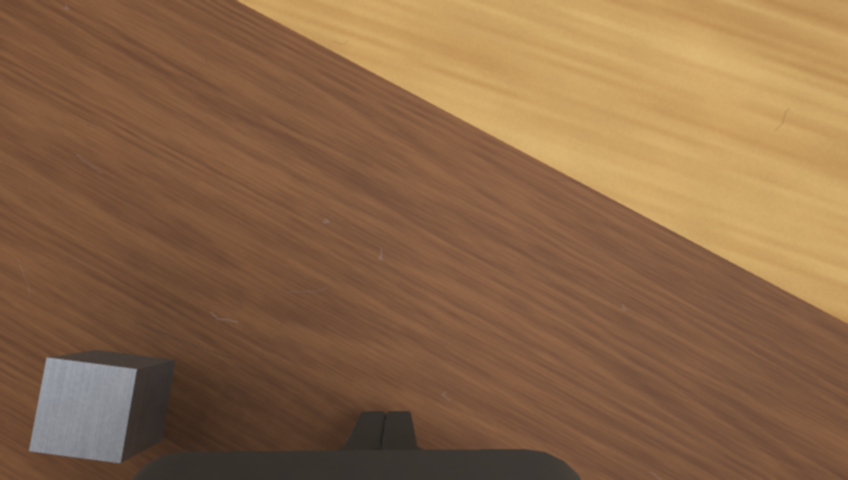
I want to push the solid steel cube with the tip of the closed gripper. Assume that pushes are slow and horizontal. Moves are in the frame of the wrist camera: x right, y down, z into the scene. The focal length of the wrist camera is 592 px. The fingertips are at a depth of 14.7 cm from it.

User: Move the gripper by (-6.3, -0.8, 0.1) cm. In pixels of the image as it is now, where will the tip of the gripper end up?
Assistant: (134, 407)

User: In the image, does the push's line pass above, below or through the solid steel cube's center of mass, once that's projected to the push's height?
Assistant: Through it

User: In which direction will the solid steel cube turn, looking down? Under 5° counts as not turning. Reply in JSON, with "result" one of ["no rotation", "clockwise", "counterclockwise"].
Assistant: {"result": "no rotation"}
